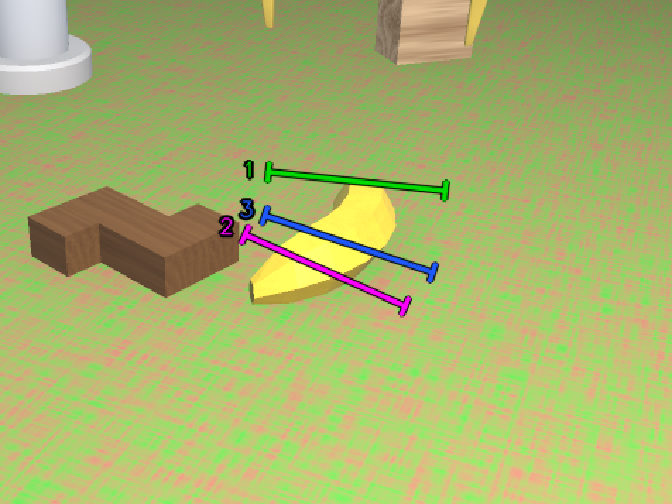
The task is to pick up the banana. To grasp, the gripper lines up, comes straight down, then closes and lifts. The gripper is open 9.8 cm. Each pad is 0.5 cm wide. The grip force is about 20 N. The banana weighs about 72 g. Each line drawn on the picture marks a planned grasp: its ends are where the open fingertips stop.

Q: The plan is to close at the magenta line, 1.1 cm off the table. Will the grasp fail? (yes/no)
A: no
